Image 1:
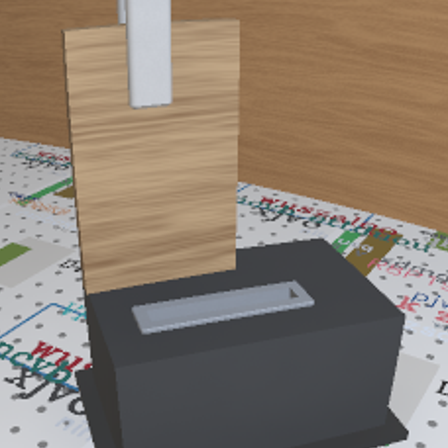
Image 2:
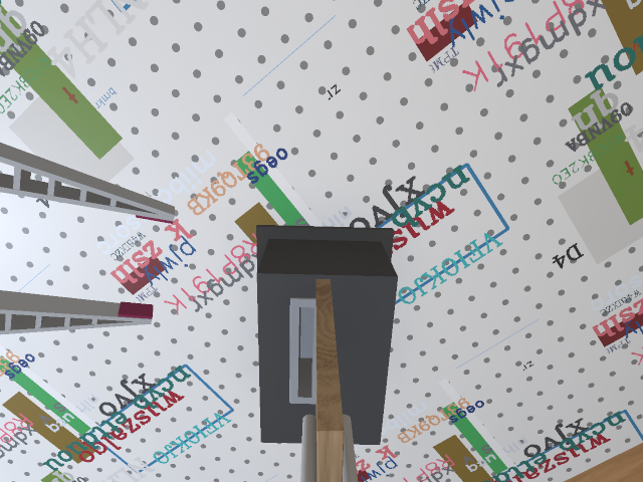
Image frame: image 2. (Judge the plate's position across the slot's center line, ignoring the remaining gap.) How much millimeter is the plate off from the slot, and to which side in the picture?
9 mm to the right

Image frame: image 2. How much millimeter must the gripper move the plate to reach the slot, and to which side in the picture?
9 mm to the left

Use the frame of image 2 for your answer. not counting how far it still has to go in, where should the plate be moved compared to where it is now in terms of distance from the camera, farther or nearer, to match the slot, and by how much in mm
farther, 21 mm

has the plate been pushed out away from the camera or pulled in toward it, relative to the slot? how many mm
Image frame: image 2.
pulled in toward the camera, 21 mm

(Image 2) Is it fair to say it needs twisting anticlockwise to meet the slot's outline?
No

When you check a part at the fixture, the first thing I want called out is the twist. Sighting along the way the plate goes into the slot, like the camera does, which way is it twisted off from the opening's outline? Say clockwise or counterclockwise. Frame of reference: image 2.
counterclockwise
